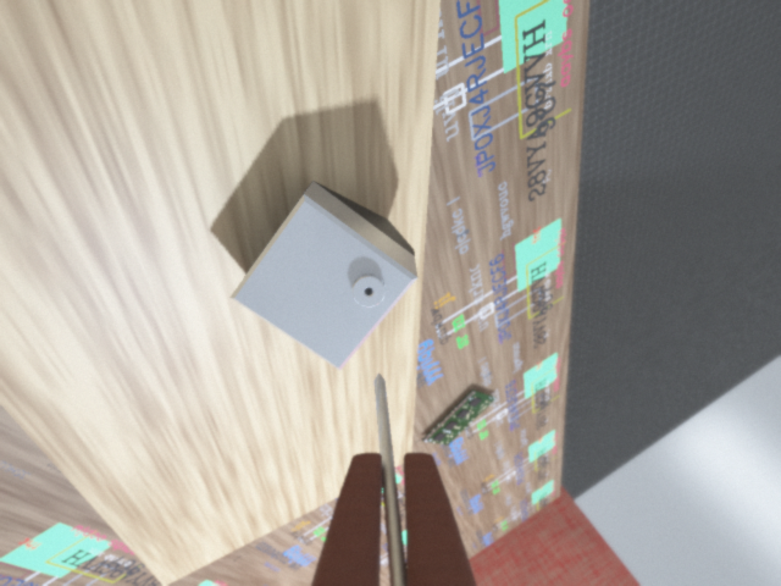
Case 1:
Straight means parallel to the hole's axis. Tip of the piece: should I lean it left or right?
Right.
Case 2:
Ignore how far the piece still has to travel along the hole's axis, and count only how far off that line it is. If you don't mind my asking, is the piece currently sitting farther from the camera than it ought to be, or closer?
closer
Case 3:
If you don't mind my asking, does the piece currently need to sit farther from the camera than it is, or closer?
farther
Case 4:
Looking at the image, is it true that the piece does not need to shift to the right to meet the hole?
Yes
